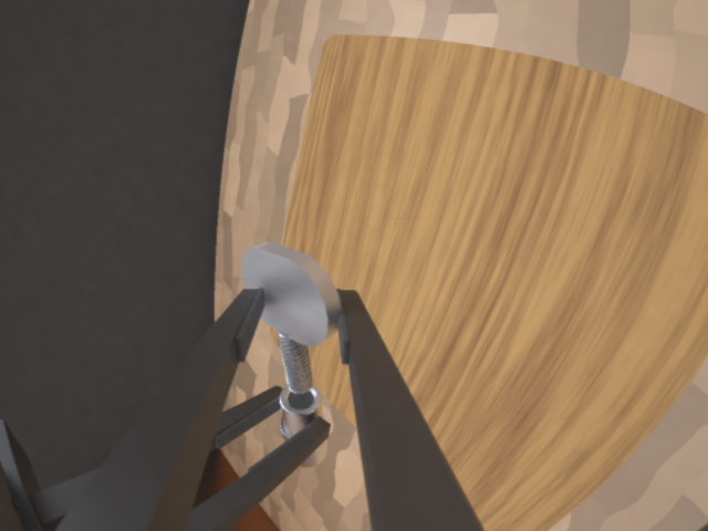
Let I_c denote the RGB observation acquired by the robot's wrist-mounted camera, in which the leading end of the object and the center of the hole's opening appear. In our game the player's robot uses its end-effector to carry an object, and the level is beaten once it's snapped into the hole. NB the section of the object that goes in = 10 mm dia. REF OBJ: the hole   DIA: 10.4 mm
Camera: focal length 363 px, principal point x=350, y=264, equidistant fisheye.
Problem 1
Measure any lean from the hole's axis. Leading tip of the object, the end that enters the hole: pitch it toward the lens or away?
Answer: Away

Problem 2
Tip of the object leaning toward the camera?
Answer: Yes

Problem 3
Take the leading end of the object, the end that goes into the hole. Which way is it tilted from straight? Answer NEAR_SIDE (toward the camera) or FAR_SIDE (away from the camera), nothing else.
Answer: NEAR_SIDE

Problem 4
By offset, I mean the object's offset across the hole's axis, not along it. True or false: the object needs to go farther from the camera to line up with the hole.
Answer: False

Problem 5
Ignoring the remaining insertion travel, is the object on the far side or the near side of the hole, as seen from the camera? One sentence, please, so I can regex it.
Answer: It is on the far side.

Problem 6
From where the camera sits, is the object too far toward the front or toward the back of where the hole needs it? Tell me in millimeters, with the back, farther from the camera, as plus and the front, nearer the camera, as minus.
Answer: +1.9 mm

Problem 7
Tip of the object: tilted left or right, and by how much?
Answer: Right by 3.5°

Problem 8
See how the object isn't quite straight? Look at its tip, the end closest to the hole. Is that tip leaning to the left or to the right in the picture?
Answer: Right
